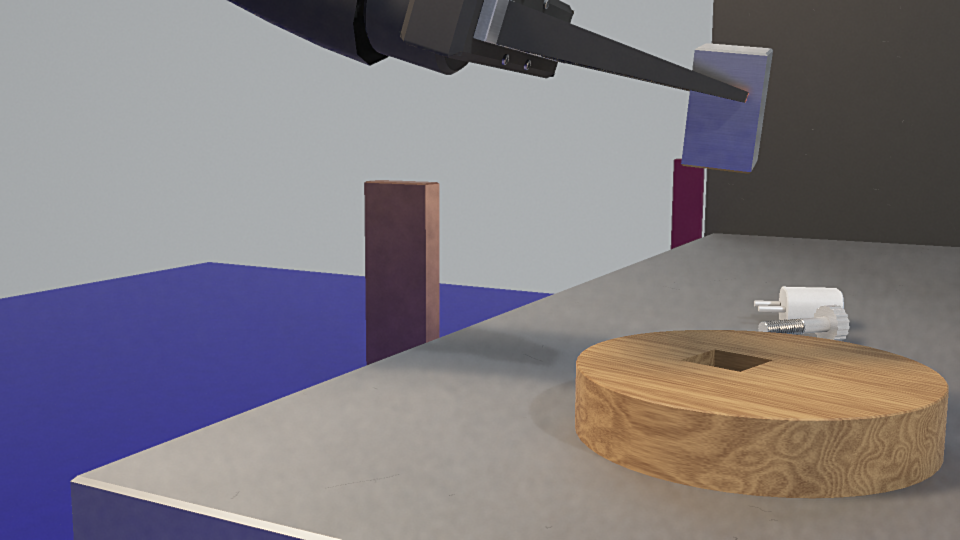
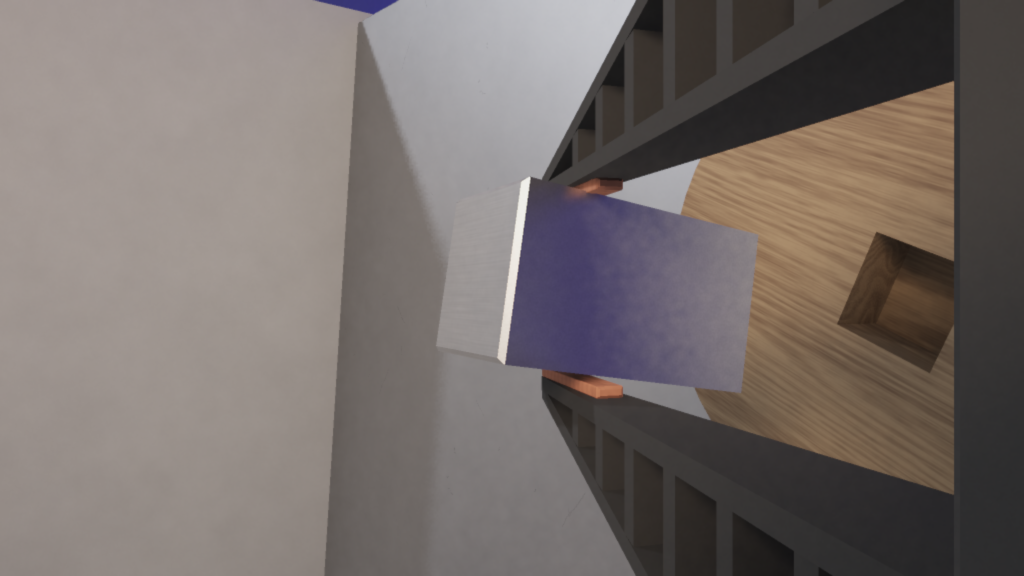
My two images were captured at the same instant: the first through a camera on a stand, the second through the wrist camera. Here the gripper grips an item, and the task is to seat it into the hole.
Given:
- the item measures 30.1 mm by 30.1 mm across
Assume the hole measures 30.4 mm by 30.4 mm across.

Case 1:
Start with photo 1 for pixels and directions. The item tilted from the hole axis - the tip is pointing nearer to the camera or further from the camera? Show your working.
If it were straight, the item would be seen about 88° from end-on
It's seen about 79° from end-on
Its rear end leans 88 - 79 = 9° nearer to the camera, so its tip points further from the camera
Answer: further
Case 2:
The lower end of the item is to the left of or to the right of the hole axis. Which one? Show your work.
Tip at (719, 164), hole at (727, 360)
Gap along the axis ≈ 89.1 mm
Pushed straight in, it lands at (711, 357)
Its miss has a component of 15.3 px to the left
Scale that way ≈ 2.24 px/mm
Offset = 15.3 / 2.24 = 6.8 mm
Answer: left
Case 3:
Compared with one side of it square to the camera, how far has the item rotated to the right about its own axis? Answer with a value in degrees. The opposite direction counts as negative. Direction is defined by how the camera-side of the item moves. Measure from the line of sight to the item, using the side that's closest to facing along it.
-6
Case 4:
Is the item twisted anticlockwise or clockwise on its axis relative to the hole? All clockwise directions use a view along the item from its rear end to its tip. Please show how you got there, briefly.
Across its tip, its midline runs from (688, 160) to (751, 167)
Matched to the hole, that would run from (692, 158) to (747, 169)
So it's rolled about 24° anticlockwise
Answer: anticlockwise
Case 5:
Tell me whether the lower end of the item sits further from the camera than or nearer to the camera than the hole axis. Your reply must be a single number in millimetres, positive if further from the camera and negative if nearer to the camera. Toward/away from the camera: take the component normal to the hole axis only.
3.9
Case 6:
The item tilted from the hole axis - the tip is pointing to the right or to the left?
left
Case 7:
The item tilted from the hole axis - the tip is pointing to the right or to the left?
left
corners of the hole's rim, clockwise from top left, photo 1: (680, 360), (714, 349), (773, 360), (740, 371)
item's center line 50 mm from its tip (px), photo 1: (734, 50)
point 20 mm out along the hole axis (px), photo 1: (728, 317)
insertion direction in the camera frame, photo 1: [0.00, 0.99, 0.15]
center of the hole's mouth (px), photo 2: (902, 300)
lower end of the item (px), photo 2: (699, 311)
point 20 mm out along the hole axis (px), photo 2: (860, 299)
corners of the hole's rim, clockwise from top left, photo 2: (876, 231), (979, 271), (929, 373), (836, 324)
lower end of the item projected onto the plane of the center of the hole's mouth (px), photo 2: (928, 311)
